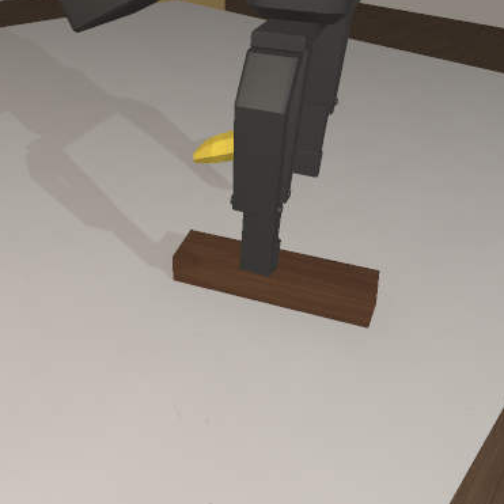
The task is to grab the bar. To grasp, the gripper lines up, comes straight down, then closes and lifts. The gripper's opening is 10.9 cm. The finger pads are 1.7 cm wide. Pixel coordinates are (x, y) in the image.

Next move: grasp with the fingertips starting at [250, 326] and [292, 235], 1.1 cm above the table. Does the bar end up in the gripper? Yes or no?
Yes
